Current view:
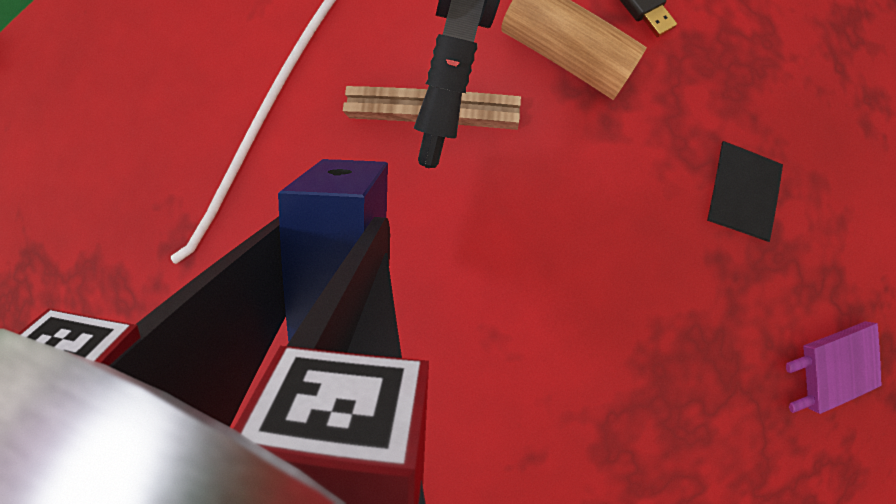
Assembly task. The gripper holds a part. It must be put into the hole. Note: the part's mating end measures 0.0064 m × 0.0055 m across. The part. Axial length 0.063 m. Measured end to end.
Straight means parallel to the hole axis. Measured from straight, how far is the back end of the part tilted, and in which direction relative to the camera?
3°, toward the camera
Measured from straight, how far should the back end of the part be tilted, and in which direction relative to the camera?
3°, away from the camera
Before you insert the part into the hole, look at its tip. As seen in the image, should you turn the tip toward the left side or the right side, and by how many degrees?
The right side, 10 degrees
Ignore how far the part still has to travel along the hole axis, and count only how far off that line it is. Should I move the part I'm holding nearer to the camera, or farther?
I should move it nearer.
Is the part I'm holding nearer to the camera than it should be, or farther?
It's farther than it should be.
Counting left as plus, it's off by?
-21.9 mm
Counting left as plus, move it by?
21.9 mm
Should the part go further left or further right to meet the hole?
left
